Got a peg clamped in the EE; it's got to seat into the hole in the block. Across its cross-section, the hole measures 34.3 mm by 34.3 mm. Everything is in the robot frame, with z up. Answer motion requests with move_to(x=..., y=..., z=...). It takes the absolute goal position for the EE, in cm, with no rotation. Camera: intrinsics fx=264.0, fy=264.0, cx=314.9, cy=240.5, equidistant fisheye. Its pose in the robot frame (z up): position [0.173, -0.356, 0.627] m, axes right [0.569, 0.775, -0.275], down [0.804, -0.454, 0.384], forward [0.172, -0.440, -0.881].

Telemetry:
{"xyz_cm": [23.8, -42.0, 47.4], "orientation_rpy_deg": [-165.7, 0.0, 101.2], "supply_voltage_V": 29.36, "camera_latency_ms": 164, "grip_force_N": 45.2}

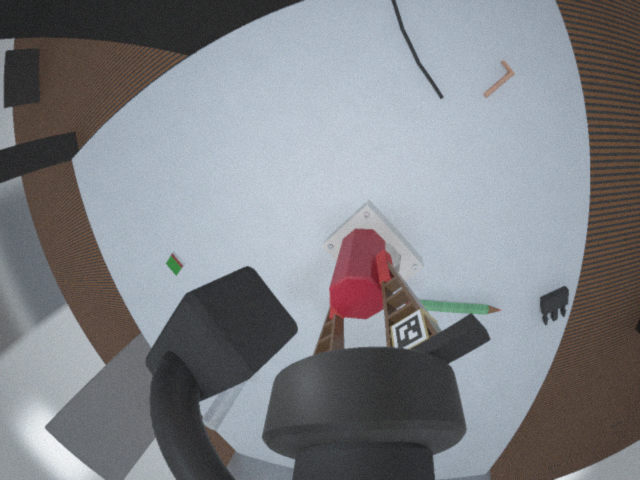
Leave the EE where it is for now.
move_to(x=23.8, y=-42.0, z=47.4)
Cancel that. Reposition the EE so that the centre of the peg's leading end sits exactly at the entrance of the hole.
move_to(x=25.6, y=-41.7, z=47.2)
